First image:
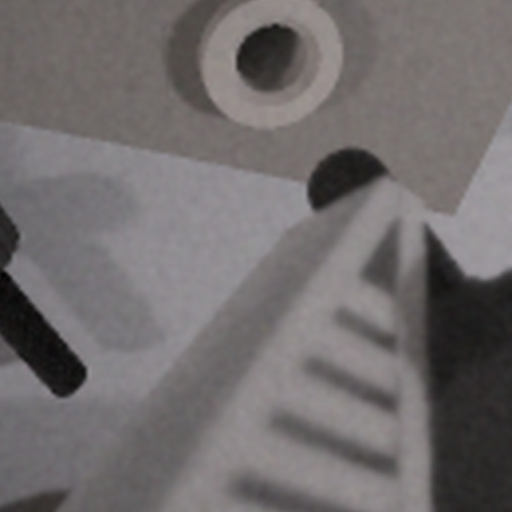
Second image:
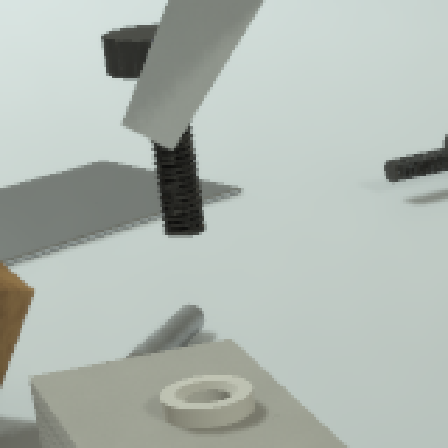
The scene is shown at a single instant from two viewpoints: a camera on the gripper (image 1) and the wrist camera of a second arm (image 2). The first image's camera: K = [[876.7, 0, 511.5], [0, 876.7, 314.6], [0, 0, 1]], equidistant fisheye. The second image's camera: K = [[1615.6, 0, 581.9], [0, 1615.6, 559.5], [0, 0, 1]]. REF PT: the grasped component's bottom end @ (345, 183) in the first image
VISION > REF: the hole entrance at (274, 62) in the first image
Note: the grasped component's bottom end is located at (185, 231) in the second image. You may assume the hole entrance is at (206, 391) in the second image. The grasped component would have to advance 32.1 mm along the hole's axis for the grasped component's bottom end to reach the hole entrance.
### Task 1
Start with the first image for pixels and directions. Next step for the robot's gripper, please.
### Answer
It's lined up and straight, so slide it straight in.
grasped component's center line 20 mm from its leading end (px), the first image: (425, 306)
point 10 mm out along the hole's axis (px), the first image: (292, 93)
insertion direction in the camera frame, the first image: [-0.44, -0.58, 0.68]
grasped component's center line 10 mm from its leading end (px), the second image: (177, 178)
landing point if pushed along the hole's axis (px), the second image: (207, 391)
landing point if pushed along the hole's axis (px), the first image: (271, 63)
